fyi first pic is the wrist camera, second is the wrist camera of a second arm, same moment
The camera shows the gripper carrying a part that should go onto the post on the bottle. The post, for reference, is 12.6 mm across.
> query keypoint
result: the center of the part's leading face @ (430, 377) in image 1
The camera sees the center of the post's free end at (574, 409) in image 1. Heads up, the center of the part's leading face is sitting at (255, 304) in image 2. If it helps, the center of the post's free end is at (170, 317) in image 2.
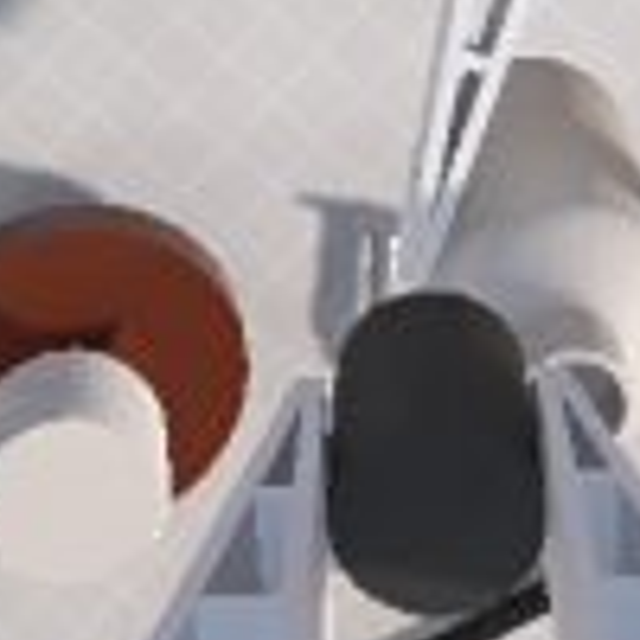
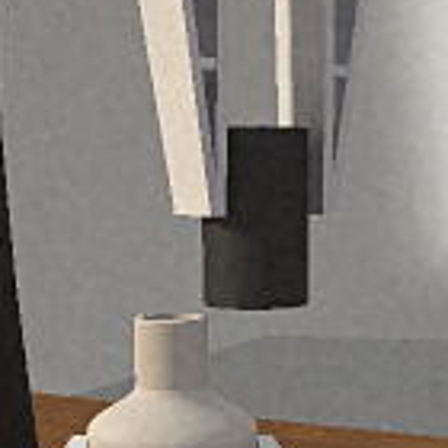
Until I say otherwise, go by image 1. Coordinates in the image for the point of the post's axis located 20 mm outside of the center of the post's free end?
(592, 500)
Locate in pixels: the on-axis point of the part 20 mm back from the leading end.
(434, 468)
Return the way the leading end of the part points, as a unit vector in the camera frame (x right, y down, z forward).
[-0.01, -0.28, 0.96]
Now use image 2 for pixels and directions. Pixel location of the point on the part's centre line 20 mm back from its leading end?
(255, 187)
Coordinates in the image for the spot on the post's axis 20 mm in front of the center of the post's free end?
(169, 200)
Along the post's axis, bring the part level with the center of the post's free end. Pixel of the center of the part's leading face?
(256, 315)
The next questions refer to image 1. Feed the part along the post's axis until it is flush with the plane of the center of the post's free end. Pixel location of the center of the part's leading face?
(430, 369)
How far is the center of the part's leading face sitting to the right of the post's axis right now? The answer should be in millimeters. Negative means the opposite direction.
-13.4
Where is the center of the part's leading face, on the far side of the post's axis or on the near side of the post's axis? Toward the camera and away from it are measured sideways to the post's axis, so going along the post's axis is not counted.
Near side
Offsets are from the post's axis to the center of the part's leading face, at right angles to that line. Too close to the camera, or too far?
Too close.
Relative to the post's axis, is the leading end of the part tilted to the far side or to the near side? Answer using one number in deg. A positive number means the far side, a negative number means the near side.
0.0
